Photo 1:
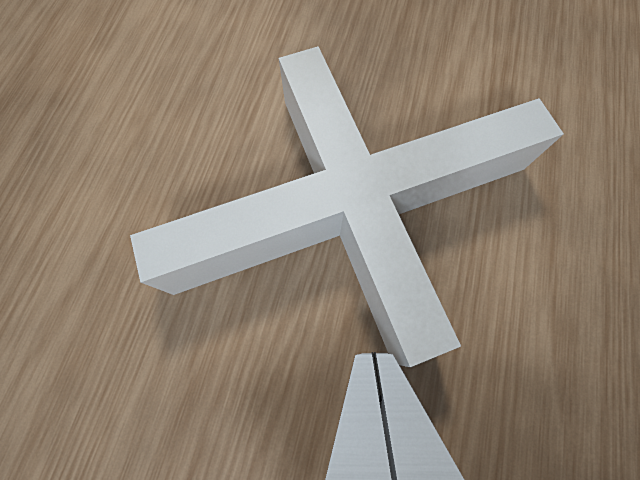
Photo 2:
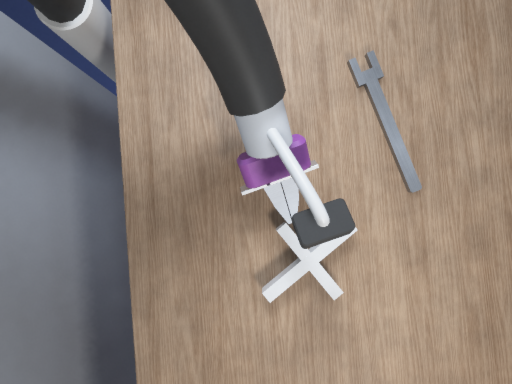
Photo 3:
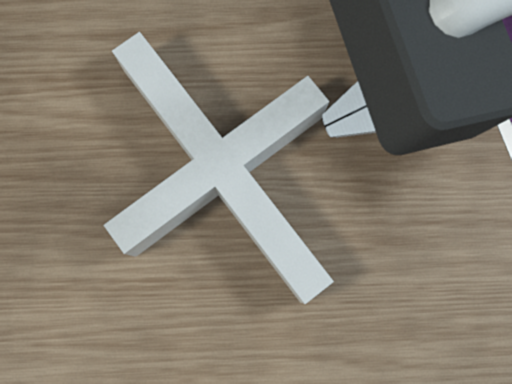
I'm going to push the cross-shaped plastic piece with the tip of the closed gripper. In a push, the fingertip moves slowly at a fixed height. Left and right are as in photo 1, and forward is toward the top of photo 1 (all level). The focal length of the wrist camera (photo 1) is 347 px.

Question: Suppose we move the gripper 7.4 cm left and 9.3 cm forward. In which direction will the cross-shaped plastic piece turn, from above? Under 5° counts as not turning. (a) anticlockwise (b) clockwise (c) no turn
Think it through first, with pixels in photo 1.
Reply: The push goes from [372, 359] to [192, 132].
In photo 1, it goes mostly up.
The center of mass is at [353, 198].
The push's line passes left of the center of mass.
Pushing up, left of the center of mass, turns it clockwise.
Answer: b

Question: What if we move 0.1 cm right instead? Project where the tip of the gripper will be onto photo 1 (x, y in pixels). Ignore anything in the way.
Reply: [376, 359]

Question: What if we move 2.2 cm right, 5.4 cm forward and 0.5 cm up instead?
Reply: [424, 211]
